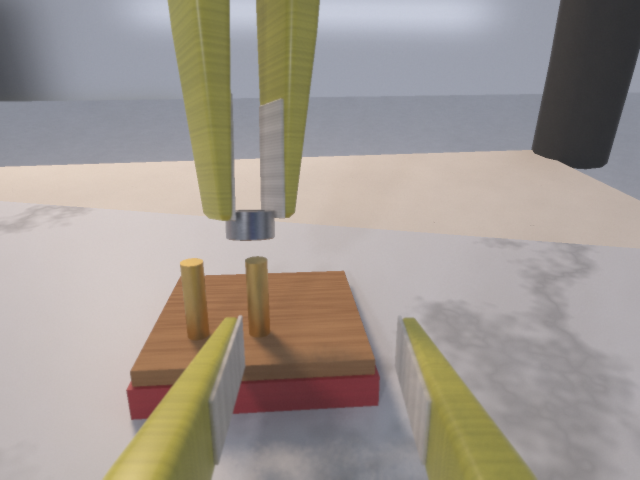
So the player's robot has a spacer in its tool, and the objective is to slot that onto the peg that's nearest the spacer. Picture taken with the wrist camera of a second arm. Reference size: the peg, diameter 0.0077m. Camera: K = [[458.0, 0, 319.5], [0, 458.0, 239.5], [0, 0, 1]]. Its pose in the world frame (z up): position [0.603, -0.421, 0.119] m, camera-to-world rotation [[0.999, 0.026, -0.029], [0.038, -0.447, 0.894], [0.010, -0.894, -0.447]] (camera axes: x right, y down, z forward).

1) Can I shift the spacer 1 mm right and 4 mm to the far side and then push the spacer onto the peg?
Not yet. That move goes the wrong way. Swing the spacer's tail end 12° to the near side, pivoting on its leading end. Shift the spacer 1 mm right and 4 mm to the near side. Then slide it straight on.

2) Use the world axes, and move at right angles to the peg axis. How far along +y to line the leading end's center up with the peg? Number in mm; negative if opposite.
-3

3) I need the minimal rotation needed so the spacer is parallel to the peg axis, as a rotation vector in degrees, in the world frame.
[12, 1, 0]

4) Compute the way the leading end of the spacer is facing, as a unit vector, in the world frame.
[0.03, -0.34, -0.94]

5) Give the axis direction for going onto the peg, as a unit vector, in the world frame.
[0.02, -0.14, -0.99]
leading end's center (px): x=250, y=238
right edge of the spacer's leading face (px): x=274, y=237
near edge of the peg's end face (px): x=256, y=264
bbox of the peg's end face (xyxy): [244, 256, 267, 264]
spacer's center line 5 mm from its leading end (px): x=250, y=223
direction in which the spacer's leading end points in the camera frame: [0.01, 0.99, 0.12]
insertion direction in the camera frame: [0.00, 0.95, 0.32]
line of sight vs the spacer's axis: 84°
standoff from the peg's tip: 7 mm
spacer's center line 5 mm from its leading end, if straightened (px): x=249, y=224
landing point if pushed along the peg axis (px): x=251, y=256
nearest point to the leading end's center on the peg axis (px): x=255, y=241
